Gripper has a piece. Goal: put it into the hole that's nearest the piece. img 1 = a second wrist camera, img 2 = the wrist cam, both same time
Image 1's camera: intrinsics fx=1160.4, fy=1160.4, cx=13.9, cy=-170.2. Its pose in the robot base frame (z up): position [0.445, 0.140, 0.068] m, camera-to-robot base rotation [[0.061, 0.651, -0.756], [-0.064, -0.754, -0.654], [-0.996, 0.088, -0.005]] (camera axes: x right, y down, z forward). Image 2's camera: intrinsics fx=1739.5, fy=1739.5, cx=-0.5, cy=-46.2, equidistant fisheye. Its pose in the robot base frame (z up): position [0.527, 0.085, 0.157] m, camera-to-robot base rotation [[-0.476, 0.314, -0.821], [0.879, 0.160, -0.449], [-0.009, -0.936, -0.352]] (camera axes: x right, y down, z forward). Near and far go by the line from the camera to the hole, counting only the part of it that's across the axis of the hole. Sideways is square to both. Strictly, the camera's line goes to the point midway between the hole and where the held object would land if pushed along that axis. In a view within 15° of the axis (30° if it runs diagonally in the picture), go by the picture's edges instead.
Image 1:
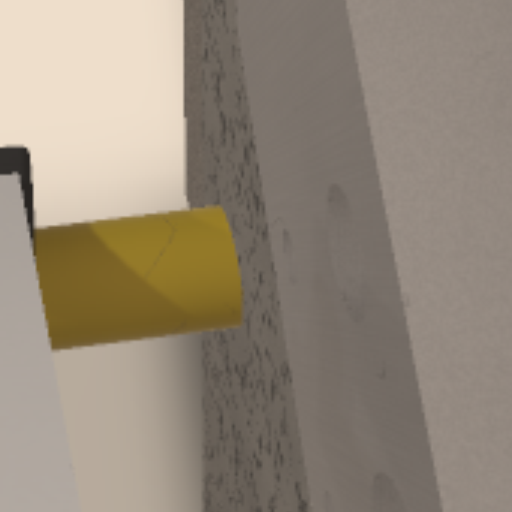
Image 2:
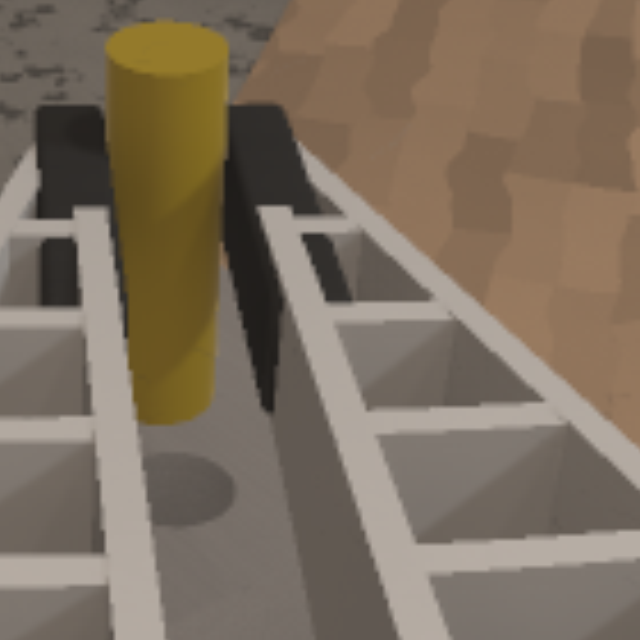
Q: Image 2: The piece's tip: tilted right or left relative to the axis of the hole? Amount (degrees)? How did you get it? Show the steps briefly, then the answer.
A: Tip at [158, 391]
30 mm back along its center line: [165, 147]
If it were straight, that would be at [168, 142]
The difference has a component of 3.1 px left
At about 10.15 px/mm, that's 3.1 / 10.15 = 0.3 mm
Its rear end leans asin(0.3 / 30) = 1° that way, so its tip points right
=> Right, 1°

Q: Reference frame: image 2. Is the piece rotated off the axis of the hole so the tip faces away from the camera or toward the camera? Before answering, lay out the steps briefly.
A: If it were straight, the piece would be seen about 55° from end-on
It's seen about 53° from end-on
Its rear end leans 55 - 53 = 2° toward the camera, so its tip points away from the camera
=> Away

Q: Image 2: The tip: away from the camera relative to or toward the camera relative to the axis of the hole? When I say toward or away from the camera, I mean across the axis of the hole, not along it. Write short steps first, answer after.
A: Image 2: tip at [158, 391], hole at [175, 488]
Image 1: tip at [228, 265], hole at [345, 252]
Let g be the gap along the axis, d the offset away from image 2's camera, and s the offset to the right in image 2
s ≈ -2.3 mm
In image 2 it looks 10.4 mm out along the axis: 0.79 g + 0.62 d = 10.4
In image 1 it looks 0.2 mm across the axis (down is positive): -0.64 d - 0.77 s = 0.2
Solving: g = 11.2 mm, d = 2.5 mm
=> Away

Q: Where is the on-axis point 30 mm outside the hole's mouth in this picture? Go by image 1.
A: [47, 279]

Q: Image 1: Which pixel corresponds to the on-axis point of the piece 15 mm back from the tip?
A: [83, 283]

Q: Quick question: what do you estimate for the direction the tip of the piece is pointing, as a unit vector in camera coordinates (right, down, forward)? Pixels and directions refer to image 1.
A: [0.99, -0.11, 0.04]

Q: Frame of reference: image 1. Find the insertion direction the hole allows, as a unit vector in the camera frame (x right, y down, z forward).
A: [1.00, -0.09, 0.00]

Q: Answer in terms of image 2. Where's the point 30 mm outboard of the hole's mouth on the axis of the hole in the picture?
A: [187, 254]

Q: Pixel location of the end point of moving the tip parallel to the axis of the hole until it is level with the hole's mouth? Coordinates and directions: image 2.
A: [154, 474]

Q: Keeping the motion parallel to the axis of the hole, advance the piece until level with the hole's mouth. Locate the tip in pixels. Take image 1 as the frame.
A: [338, 255]
